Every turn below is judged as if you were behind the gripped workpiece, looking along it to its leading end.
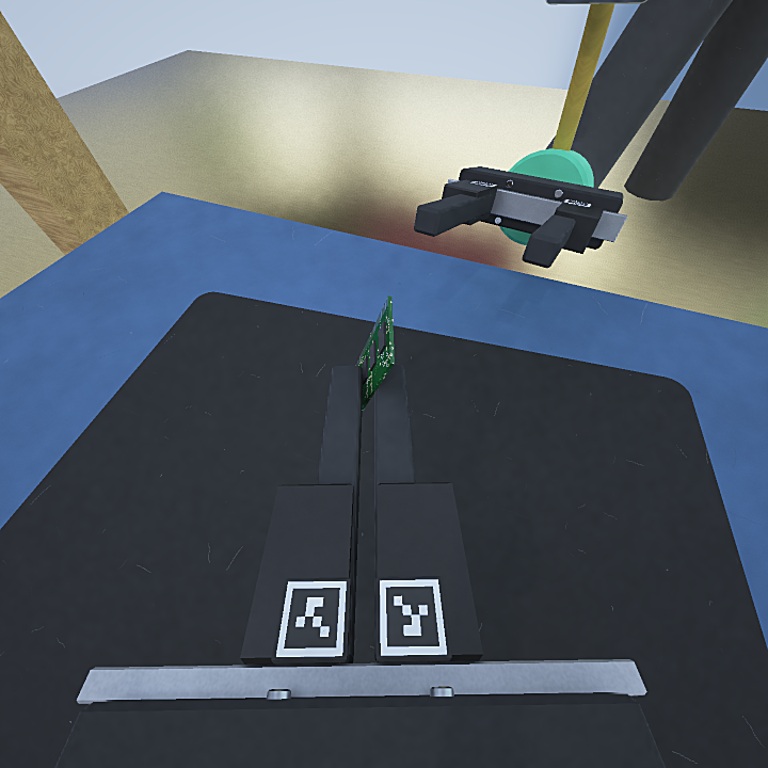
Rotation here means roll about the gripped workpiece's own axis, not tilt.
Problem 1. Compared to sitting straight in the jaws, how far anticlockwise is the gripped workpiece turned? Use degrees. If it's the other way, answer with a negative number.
-16.6
